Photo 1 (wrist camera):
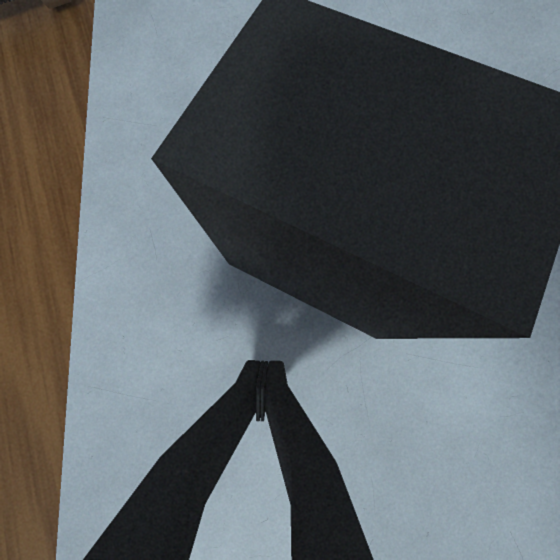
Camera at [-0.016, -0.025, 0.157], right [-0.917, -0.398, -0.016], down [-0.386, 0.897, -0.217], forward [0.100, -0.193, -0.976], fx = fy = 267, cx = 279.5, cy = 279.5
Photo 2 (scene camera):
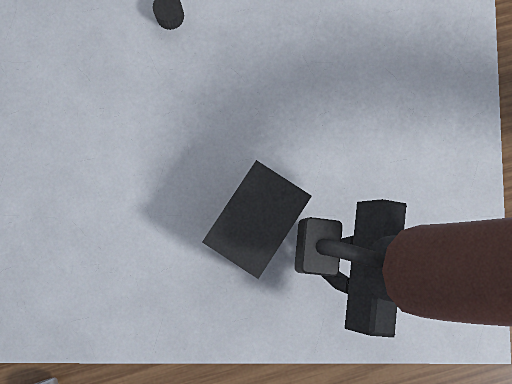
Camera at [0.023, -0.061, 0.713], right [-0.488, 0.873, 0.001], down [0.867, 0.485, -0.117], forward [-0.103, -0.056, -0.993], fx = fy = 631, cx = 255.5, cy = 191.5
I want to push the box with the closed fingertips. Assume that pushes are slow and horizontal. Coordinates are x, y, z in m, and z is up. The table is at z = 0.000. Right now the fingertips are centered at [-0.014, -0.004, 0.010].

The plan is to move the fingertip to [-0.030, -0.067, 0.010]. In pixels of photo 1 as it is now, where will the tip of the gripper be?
[336, 277]

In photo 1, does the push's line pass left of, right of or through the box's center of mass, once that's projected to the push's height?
Right of it

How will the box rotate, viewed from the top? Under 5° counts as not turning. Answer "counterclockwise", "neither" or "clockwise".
counterclockwise

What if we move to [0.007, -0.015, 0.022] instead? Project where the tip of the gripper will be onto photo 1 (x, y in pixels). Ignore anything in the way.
[233, 339]
